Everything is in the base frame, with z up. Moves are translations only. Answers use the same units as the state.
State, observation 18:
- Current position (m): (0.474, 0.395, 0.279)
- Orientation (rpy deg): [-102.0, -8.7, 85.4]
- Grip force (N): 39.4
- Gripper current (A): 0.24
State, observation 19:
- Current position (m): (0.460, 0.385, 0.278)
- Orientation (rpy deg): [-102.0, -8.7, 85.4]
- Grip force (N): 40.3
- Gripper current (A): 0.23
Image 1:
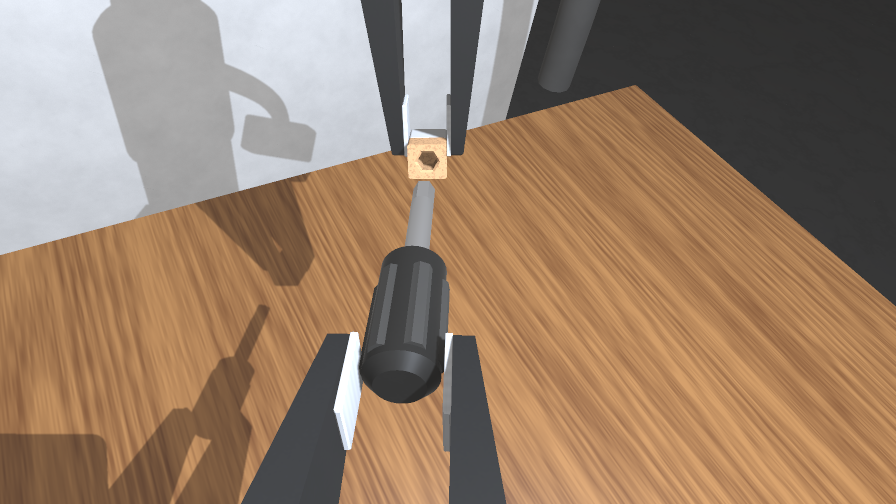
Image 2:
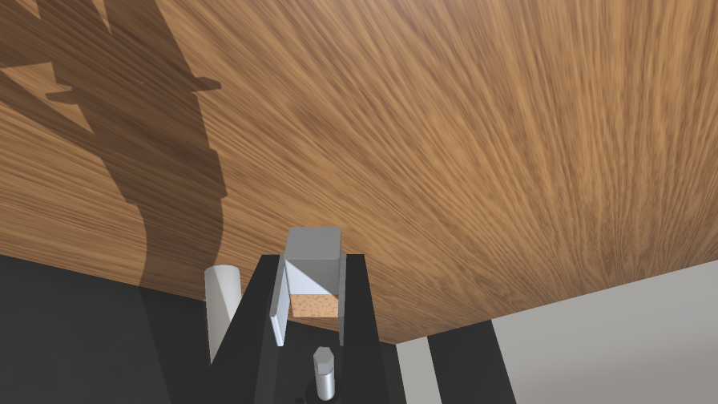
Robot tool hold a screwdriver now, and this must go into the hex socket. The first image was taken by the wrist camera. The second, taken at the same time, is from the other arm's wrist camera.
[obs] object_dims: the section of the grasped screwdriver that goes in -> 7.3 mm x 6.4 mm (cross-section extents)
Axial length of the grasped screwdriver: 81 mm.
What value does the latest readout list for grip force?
40.3 N

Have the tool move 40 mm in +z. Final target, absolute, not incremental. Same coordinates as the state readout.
(0.460, 0.385, 0.318)

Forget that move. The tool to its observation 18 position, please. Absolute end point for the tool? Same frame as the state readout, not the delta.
(0.474, 0.395, 0.279)
